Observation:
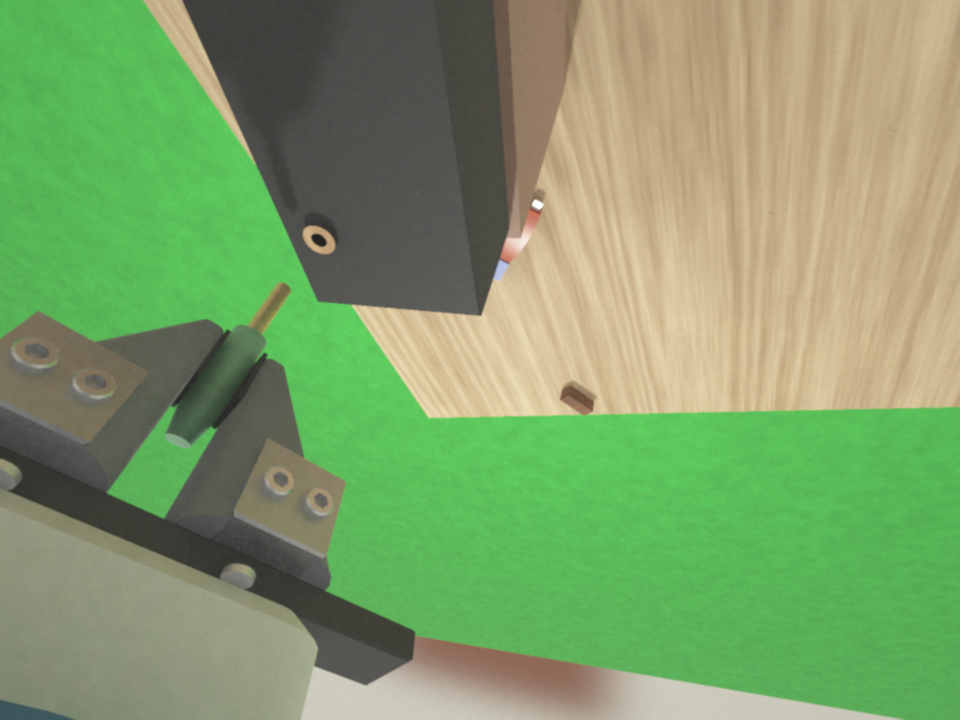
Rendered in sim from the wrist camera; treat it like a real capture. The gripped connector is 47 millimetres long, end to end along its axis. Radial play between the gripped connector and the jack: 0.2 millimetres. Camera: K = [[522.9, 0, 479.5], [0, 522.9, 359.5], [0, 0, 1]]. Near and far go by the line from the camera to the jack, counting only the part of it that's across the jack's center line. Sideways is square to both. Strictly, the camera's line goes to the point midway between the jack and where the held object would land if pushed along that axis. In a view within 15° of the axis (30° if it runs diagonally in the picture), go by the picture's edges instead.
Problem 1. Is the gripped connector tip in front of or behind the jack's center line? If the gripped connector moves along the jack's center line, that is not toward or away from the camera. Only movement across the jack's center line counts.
behind
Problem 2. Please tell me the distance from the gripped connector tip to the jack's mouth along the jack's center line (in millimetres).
11.0 mm
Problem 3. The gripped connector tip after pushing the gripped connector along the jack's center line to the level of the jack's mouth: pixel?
(303, 260)
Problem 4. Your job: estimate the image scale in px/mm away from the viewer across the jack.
2.6
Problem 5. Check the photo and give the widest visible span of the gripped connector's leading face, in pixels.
12 px
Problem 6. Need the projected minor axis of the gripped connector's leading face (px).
6 px
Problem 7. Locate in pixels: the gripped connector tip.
(284, 286)
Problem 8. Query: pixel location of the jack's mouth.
(319, 240)
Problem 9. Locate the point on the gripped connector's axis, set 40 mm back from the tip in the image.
(197, 412)
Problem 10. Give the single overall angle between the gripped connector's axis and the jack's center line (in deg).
0 degrees
